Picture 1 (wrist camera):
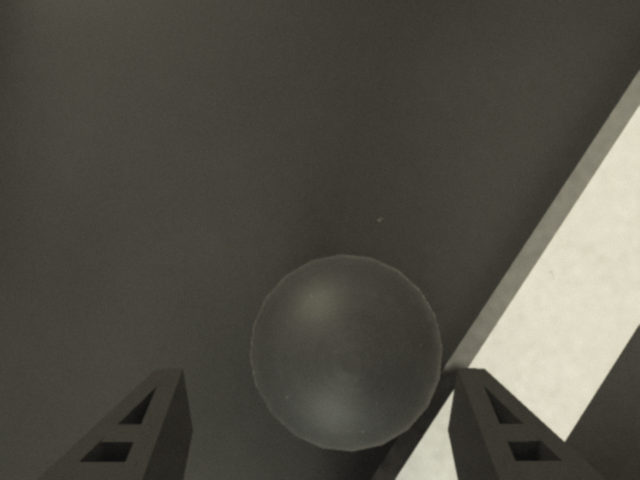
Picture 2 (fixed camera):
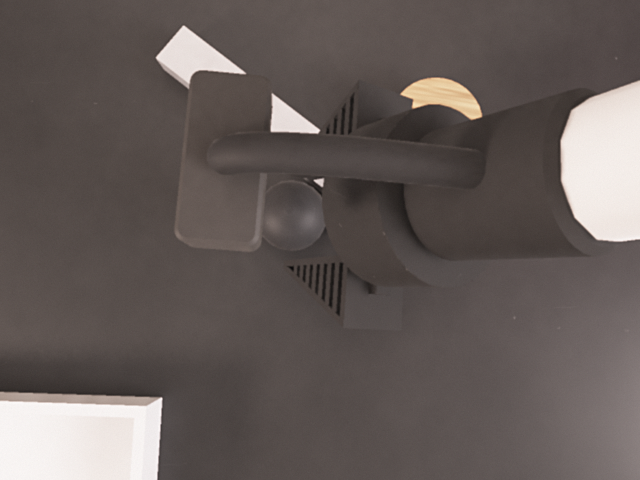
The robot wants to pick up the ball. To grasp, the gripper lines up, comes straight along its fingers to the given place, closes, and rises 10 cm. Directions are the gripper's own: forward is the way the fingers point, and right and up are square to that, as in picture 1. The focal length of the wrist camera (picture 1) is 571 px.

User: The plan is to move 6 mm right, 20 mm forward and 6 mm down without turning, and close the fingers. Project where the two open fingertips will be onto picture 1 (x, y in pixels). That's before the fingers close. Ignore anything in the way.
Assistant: (232, 354) and (456, 353)

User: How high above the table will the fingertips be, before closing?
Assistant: 29 mm

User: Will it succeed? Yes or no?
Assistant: Yes

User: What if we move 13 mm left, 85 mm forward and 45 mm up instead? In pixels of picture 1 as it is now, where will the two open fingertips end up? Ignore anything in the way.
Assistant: (183, 60) and (365, 60)

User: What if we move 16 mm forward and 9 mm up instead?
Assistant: (198, 309) and (441, 309)
